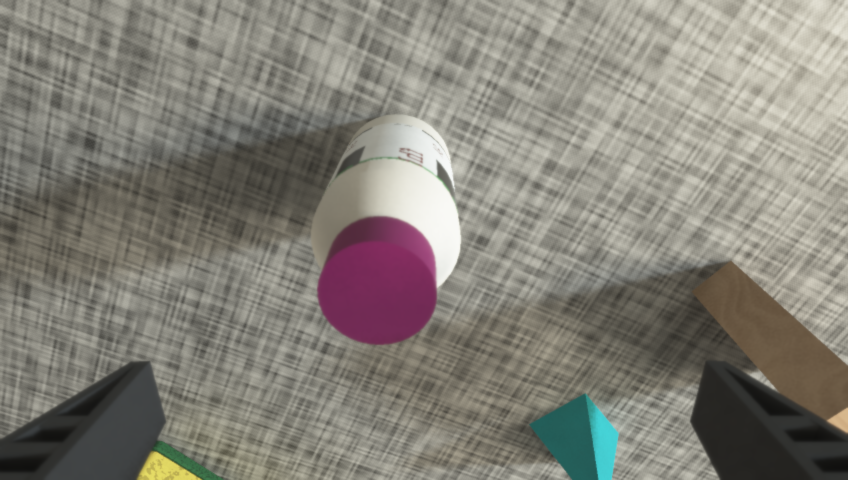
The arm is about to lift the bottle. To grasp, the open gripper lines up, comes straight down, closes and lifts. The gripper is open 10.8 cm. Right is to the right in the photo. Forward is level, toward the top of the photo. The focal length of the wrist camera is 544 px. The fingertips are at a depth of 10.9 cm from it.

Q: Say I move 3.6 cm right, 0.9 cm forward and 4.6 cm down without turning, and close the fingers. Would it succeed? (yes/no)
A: no
